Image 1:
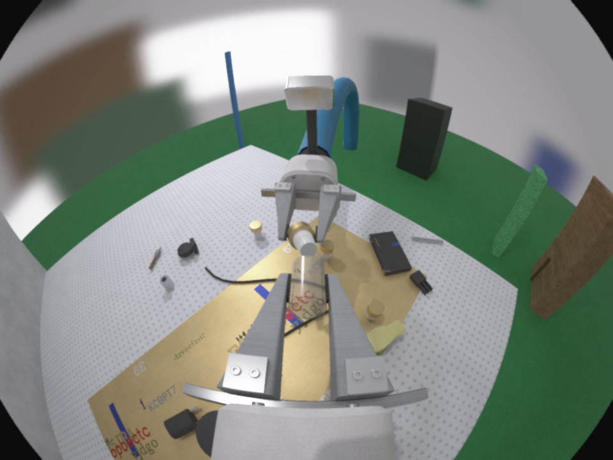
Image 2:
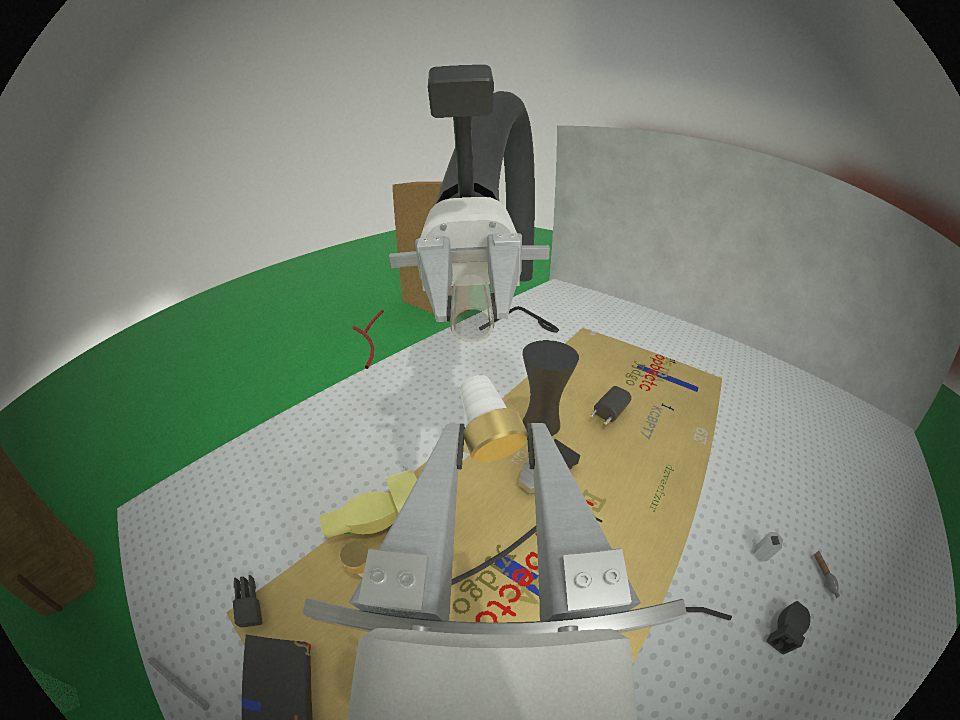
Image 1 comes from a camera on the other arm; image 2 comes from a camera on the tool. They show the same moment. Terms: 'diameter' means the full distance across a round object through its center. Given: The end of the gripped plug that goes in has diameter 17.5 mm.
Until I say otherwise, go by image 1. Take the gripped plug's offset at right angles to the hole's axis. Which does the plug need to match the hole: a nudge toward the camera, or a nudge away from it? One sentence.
It needs a nudge toward the camera.

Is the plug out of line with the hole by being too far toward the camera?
No

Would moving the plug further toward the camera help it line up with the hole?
Yes

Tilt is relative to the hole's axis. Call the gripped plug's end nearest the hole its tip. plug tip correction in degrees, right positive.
-16

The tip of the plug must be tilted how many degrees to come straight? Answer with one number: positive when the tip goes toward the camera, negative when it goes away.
-12°
